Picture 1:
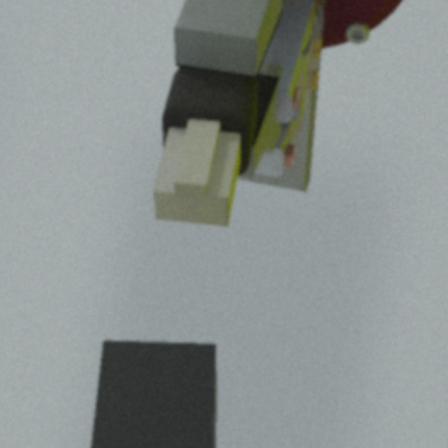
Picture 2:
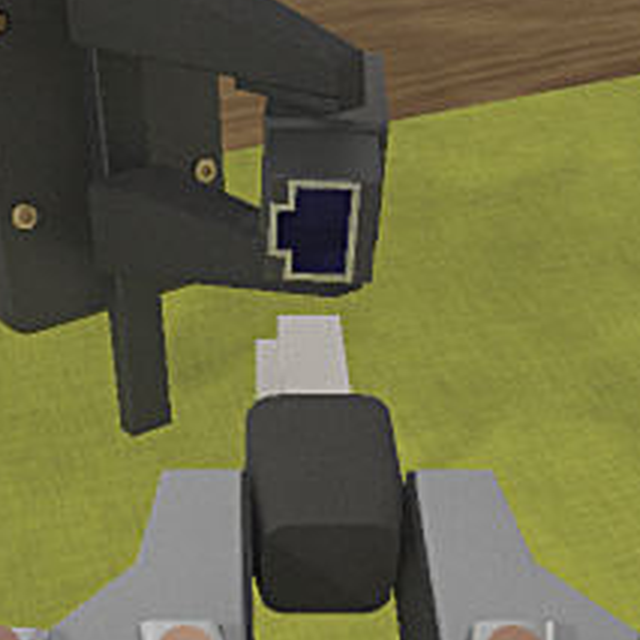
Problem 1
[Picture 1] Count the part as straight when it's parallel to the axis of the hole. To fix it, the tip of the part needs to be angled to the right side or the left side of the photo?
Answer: It needs to be angled to the right side.
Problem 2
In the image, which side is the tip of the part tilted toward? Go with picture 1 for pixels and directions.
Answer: Left
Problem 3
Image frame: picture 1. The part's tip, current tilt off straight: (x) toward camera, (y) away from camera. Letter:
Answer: x
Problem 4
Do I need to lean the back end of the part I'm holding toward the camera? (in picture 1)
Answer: Yes.
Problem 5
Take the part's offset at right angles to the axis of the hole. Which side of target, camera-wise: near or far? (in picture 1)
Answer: Near.
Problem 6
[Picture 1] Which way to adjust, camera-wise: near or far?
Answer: Far.
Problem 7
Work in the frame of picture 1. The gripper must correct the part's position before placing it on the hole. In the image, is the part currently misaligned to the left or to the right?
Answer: To the right
